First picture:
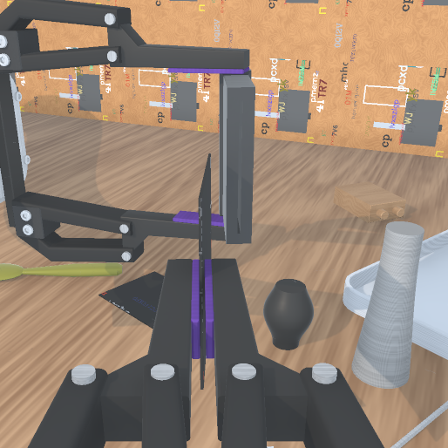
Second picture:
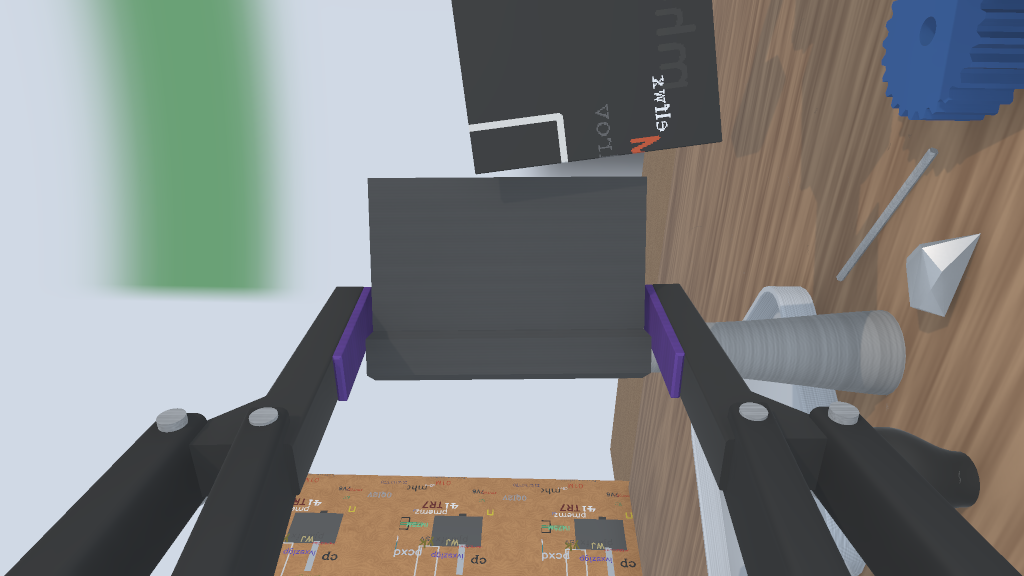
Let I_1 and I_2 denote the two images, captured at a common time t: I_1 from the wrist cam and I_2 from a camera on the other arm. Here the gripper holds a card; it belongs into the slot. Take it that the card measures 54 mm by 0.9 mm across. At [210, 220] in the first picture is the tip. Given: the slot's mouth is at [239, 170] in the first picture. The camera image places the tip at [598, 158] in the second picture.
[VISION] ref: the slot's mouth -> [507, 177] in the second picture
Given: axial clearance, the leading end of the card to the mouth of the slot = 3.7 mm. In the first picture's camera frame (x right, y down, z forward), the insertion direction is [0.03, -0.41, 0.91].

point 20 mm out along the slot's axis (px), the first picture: [243, 185]
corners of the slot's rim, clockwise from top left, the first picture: [239, 102], [242, 102], [240, 231], [237, 231]
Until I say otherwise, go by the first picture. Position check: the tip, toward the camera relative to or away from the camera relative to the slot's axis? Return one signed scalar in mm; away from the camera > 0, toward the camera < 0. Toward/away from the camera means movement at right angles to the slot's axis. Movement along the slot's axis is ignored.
18
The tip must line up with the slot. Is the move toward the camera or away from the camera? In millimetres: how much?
toward, 18 mm
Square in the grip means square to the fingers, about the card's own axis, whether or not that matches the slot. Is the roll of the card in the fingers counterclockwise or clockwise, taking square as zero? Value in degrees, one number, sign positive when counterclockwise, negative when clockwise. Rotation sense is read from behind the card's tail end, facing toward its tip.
0
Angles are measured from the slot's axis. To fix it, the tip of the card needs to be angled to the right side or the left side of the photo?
It needs to be angled to the left side.
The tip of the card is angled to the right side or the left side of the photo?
It is angled to the right side.
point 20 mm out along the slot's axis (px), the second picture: [506, 90]
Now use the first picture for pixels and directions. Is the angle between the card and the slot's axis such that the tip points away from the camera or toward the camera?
away
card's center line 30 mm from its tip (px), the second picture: [583, 13]
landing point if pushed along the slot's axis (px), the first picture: [209, 217]
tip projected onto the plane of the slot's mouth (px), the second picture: [598, 175]
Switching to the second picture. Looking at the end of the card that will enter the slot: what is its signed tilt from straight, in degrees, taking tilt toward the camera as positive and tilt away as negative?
-3°
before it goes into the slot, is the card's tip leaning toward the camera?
no
